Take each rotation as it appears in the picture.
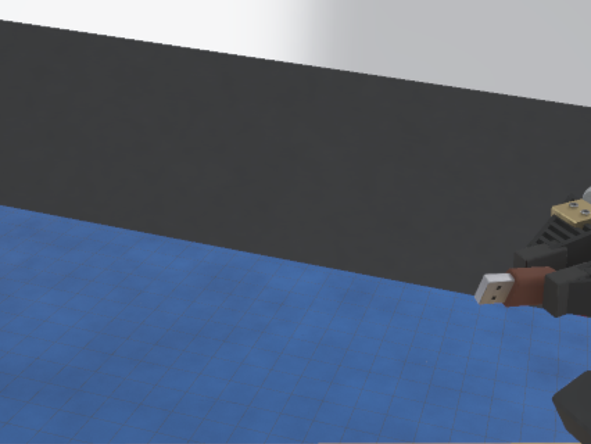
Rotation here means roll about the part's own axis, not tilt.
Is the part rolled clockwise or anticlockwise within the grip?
Clockwise
